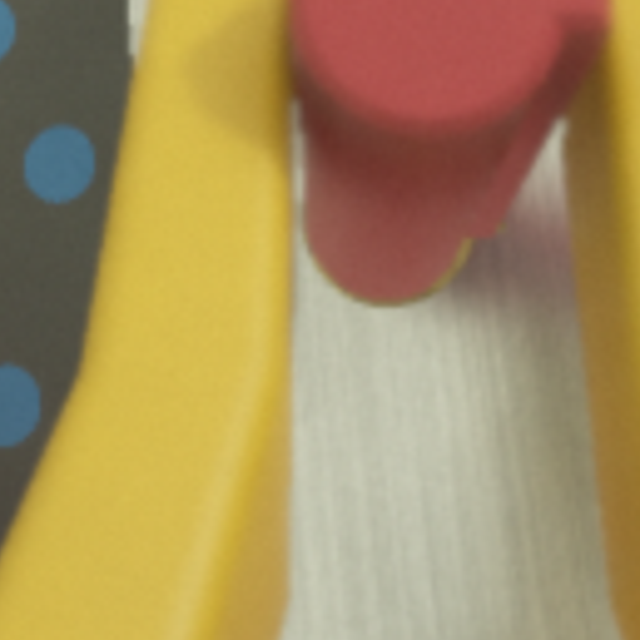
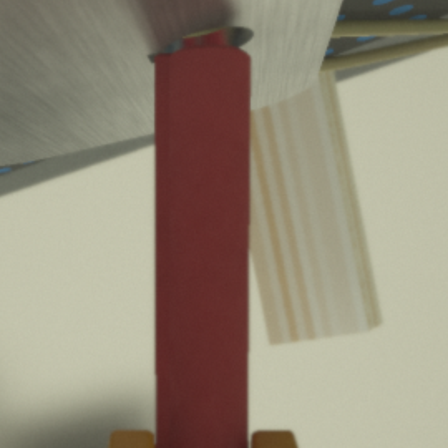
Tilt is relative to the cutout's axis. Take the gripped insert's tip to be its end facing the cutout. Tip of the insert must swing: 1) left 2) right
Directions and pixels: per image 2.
1

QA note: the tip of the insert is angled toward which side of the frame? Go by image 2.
Right

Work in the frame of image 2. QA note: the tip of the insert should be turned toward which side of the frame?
Left
